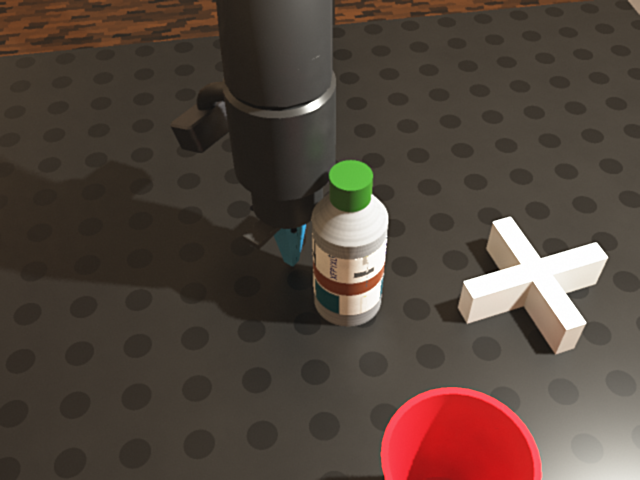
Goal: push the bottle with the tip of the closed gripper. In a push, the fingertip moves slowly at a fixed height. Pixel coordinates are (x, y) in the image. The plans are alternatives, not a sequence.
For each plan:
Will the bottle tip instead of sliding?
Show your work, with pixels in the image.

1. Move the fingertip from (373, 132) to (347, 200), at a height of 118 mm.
Center of mass: (348, 252)
The push is 118 mm up, and the edge of the base is 26 mm past the center of mass.
Tipping takes table friction over about 0.2, and most tables have more.
Answer: Yes.

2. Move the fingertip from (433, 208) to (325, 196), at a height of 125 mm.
Center of mass: (348, 252)
The push is 125 mm up, and the edge of the base is 26 mm past the center of mass.
Tipping takes table friction over about 0.2, and most tables have more.
Answer: Yes.
